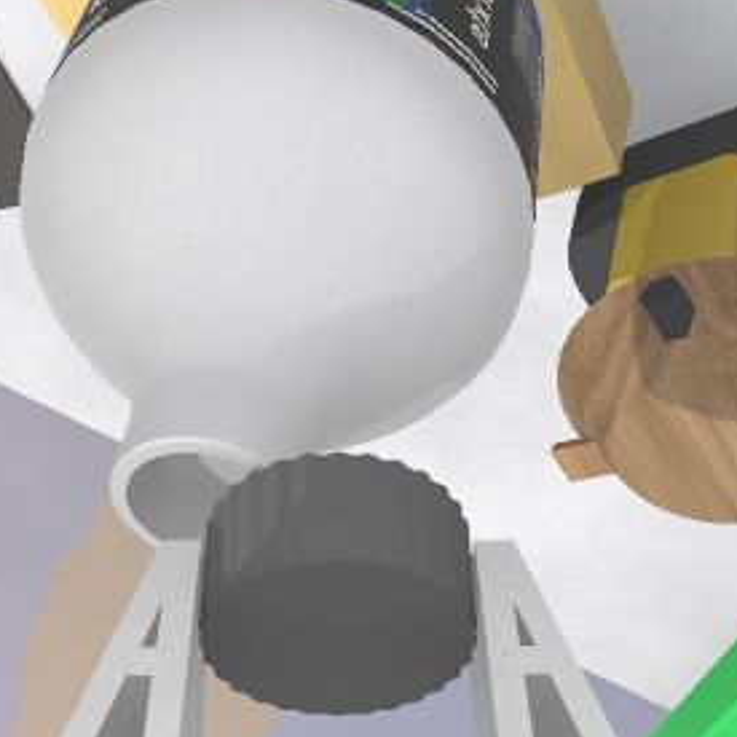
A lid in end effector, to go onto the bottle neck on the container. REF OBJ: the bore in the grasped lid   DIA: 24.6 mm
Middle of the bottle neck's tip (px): (206, 508)
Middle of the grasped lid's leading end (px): (337, 540)
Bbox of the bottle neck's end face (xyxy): [112, 442, 299, 566]
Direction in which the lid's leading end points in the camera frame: [-0.01, -0.79, 0.62]
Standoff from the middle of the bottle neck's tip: 3.3 mm
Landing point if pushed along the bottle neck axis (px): (341, 517)
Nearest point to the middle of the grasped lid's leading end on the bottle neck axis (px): (200, 530)

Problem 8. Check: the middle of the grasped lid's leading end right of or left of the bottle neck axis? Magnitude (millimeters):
15.2 mm right

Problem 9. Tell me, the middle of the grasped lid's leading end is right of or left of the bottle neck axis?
Right

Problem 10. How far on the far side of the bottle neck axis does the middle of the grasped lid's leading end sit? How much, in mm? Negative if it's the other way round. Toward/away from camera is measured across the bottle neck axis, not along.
-3.5

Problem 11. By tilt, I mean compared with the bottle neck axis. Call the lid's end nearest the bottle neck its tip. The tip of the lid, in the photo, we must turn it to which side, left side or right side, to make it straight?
right

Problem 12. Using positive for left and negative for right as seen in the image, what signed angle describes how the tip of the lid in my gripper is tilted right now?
7.7°
